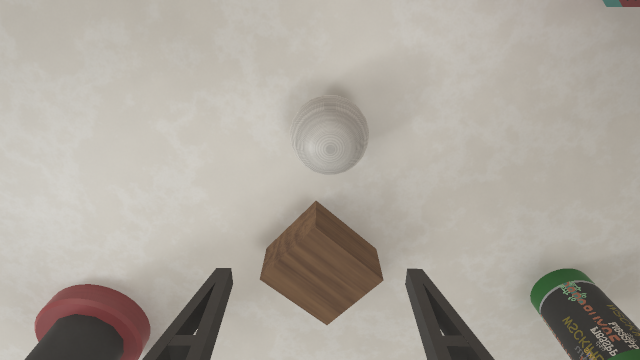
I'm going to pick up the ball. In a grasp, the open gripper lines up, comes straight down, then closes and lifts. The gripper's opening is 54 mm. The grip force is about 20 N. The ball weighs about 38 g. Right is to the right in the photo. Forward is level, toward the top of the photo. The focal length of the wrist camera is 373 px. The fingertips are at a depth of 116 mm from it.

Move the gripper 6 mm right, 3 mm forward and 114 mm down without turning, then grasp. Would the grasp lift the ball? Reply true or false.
false
